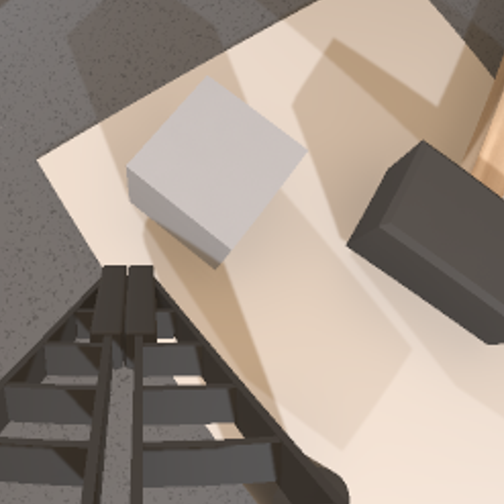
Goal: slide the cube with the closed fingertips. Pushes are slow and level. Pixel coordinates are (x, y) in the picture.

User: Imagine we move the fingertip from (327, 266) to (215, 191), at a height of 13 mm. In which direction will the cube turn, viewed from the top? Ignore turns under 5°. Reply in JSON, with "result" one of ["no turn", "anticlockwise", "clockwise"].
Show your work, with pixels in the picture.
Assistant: In the picture, it goes mostly left.
The center of mass is at (212, 178). Projected to the push's height, it's at (208, 186).
The push's line passes through the center of mass.
Pushing left, through the center of mass, slides it with almost no turn.
Answer: {"result": "no turn"}
